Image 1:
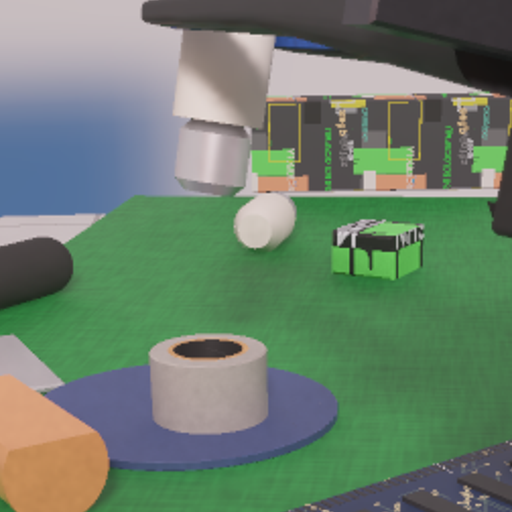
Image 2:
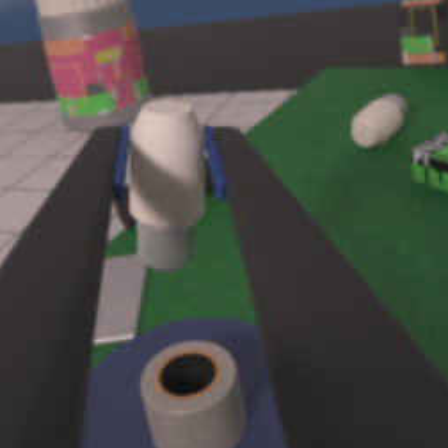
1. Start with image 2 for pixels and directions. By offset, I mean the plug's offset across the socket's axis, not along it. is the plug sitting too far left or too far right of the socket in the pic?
too far right

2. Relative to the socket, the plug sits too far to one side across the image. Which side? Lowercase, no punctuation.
right

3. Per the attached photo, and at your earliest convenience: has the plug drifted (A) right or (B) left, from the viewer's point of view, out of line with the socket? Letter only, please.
A

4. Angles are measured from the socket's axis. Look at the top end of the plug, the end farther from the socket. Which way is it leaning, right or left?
Right

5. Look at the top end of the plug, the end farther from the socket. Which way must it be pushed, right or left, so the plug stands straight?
Left
